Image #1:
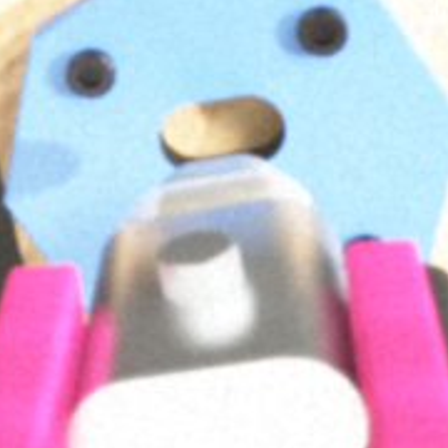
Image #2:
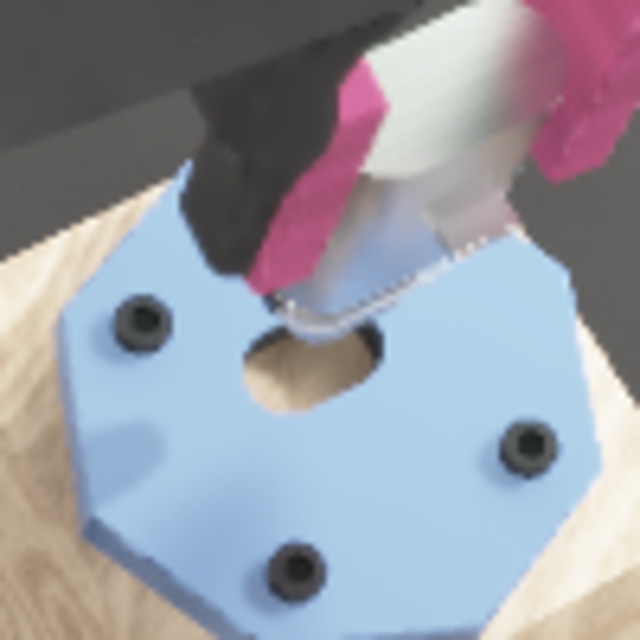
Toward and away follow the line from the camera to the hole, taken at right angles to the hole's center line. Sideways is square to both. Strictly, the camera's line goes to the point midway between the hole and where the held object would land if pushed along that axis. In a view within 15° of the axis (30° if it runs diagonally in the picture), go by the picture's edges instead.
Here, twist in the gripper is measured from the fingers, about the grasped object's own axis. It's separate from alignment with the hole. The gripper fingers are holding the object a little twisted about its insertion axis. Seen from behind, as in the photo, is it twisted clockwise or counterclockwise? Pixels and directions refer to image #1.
Counterclockwise

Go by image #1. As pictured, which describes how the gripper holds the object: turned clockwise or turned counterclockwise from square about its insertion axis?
It's held turned counterclockwise from square.
